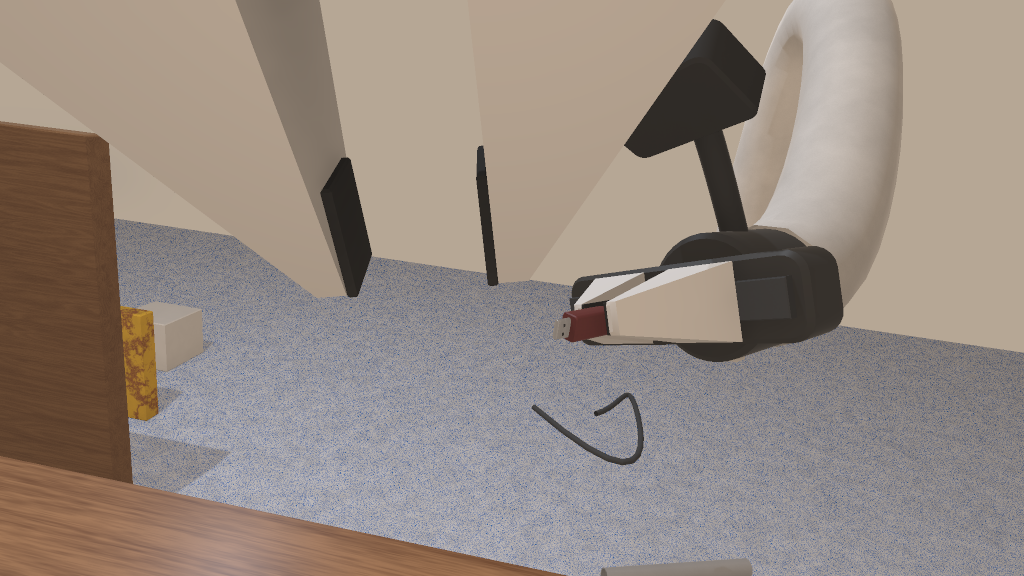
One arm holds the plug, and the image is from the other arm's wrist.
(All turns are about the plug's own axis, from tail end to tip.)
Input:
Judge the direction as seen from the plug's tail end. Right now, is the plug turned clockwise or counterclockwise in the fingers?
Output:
Counterclockwise
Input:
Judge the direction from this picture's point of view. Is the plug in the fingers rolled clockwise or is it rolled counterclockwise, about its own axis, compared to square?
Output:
Clockwise
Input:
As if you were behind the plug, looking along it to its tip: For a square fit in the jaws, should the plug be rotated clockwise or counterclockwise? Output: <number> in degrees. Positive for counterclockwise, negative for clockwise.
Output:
-23
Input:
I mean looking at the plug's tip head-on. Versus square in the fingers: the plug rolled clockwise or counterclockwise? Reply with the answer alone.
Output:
Clockwise
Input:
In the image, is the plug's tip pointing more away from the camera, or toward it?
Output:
Toward
